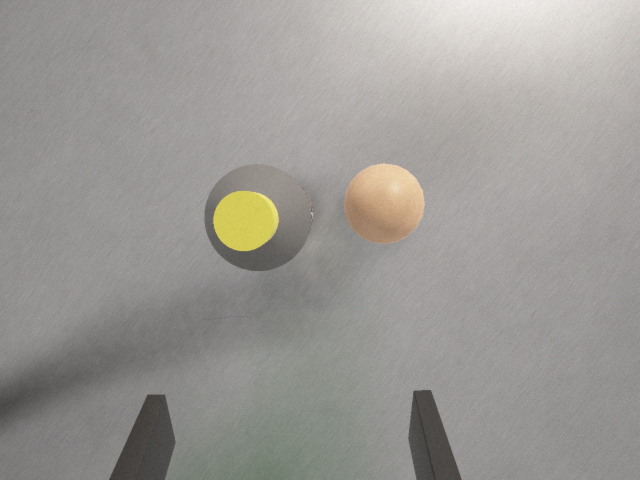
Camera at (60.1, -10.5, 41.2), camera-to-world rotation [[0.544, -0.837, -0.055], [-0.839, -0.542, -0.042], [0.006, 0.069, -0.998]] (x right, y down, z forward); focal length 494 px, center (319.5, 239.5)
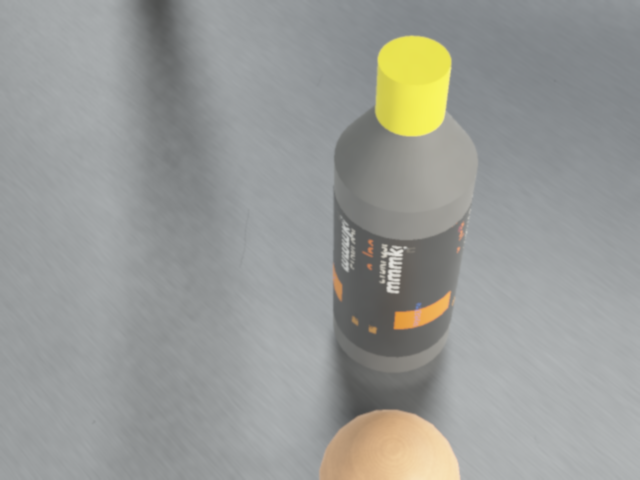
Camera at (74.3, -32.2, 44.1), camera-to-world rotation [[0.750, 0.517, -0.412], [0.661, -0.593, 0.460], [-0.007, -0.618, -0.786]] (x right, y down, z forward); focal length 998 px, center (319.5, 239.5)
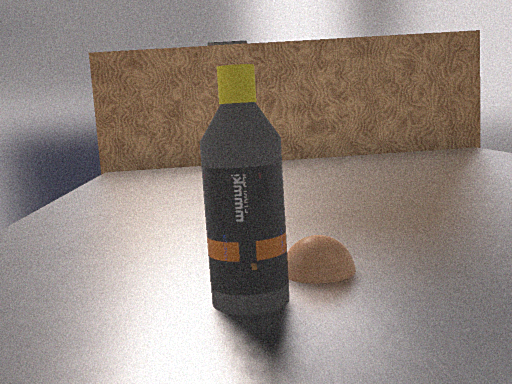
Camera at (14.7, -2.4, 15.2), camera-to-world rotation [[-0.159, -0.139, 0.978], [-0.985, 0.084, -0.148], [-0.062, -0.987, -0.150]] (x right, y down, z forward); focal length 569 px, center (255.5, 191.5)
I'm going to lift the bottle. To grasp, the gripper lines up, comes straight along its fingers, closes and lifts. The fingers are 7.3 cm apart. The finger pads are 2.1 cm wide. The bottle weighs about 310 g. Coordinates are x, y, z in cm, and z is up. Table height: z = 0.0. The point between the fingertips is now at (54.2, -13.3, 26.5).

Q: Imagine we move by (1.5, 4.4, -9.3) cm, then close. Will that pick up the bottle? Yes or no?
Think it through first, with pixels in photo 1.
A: Open fingertips: (166, 264) and (316, 262)
Their height above the table: 17.2 cm
Way in: clear.
The fingers overlap it by 0.5 cm from their tips.
They meet a corner or a slope.
That's too steep for friction to hold.
Answer: No

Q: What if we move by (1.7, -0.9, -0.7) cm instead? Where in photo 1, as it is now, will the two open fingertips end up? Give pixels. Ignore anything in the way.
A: (230, 380) and (461, 377)

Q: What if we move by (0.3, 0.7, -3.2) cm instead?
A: (184, 365) and (383, 362)

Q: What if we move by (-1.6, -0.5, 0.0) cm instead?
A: (155, 470) and (394, 466)
